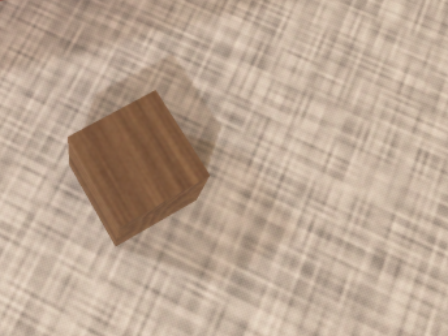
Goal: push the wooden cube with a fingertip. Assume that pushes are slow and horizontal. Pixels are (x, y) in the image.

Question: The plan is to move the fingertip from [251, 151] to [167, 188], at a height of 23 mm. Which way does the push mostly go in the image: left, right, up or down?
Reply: left

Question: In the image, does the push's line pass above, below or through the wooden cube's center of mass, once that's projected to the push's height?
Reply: Below it

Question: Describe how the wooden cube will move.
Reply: It slides, and turns clockwise by about 20° (seen from above).
